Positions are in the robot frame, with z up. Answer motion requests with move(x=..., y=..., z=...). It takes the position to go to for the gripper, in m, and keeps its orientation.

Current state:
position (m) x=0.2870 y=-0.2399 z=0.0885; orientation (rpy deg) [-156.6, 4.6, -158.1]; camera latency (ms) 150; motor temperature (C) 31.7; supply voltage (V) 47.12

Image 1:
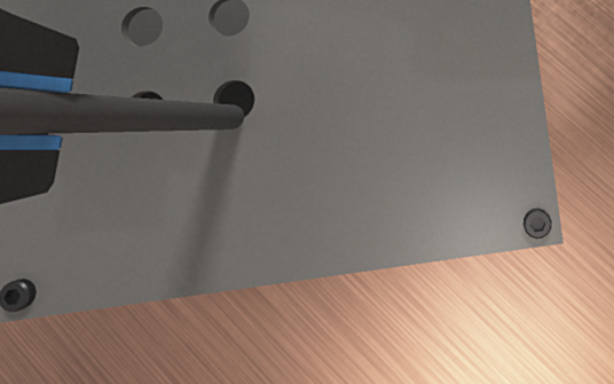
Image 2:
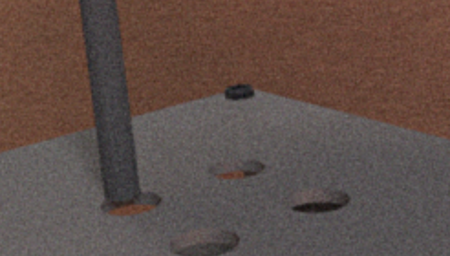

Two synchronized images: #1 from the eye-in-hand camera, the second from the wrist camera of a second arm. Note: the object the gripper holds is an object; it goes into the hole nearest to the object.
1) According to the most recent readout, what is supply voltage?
47.12 V
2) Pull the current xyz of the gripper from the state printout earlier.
x=0.2870 y=-0.2399 z=0.0885
